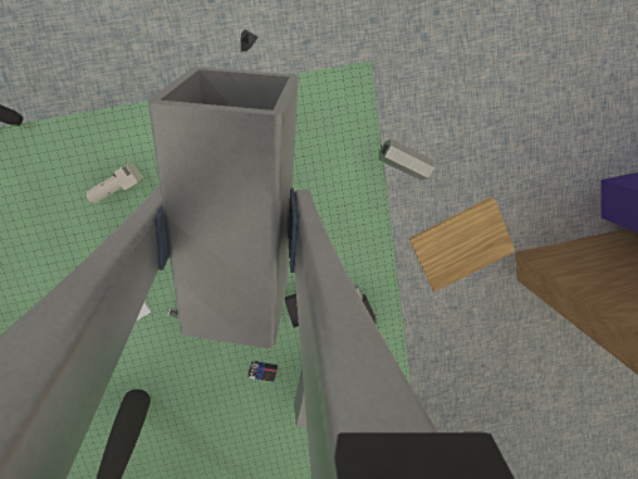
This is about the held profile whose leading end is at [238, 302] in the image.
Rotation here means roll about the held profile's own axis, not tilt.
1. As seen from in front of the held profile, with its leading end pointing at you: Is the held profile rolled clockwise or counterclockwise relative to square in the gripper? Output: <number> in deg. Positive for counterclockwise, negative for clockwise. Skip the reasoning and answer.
10
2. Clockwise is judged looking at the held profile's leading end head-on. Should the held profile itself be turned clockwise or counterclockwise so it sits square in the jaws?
Clockwise
